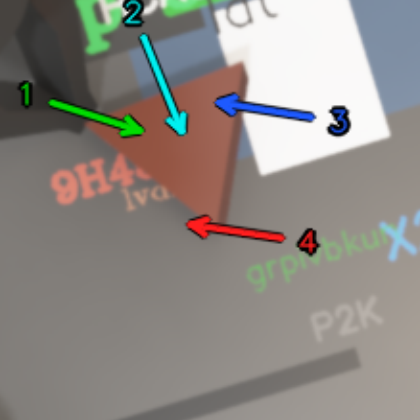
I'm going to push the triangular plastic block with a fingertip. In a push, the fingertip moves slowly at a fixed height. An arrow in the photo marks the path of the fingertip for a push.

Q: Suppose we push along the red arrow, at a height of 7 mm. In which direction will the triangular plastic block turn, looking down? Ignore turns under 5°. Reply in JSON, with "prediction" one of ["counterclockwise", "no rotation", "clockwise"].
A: {"prediction": "clockwise"}

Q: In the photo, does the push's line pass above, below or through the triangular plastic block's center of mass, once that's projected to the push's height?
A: Below it

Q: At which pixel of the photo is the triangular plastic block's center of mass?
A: (186, 144)

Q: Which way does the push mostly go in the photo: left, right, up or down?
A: left

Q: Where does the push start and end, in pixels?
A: From (281, 238) to (190, 224)
